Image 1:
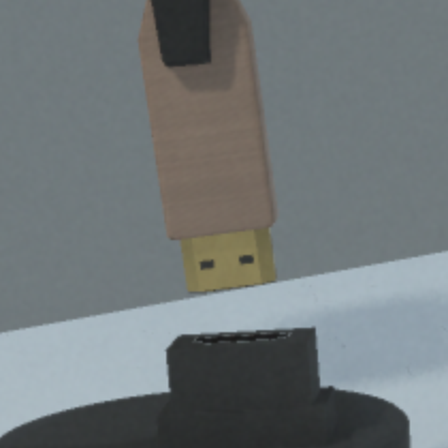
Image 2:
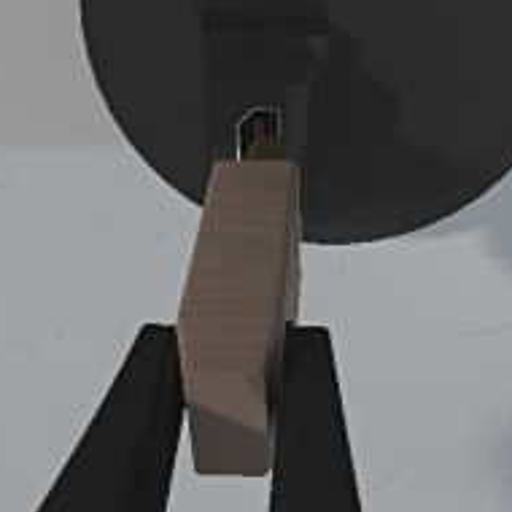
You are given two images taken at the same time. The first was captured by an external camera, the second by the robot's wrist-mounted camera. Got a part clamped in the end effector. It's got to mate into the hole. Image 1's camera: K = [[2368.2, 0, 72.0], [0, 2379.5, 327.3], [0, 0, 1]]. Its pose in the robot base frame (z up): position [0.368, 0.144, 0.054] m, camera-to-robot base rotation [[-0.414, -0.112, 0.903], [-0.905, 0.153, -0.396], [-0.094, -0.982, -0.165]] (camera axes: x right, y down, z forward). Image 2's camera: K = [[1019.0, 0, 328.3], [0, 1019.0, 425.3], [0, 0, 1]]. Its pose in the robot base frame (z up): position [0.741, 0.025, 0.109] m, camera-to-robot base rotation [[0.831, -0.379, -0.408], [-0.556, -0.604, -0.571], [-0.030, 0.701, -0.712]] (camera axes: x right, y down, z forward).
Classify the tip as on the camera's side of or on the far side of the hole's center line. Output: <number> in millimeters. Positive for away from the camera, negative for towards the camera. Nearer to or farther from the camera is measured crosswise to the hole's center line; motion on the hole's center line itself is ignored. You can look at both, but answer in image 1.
1.5
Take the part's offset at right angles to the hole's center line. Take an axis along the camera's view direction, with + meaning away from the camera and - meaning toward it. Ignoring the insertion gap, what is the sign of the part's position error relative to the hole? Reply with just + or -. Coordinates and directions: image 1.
+
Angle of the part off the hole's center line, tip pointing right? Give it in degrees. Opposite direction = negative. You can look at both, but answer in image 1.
3.4
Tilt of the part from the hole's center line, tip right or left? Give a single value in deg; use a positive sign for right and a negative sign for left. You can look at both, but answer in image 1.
3.4
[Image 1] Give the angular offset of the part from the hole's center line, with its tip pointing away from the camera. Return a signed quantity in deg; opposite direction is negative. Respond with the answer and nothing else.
-0.6
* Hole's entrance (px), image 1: (241, 338)
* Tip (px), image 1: (232, 286)
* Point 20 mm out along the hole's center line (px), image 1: (230, 211)
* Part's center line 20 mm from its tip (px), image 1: (213, 160)
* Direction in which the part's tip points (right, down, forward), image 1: [0.15, 0.98, 0.15]
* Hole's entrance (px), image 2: (258, 161)
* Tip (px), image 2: (264, 187)
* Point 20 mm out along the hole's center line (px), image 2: (245, 247)
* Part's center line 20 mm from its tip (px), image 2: (251, 273)
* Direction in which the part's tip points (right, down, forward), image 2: [0.03, -0.66, 0.75]
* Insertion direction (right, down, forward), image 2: [0.03, -0.70, 0.71]
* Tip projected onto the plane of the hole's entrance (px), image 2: (269, 154)
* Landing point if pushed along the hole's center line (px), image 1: (236, 337)
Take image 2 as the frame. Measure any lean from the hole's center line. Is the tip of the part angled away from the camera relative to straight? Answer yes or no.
yes
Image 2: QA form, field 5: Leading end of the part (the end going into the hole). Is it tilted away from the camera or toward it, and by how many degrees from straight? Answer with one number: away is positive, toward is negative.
3.5°
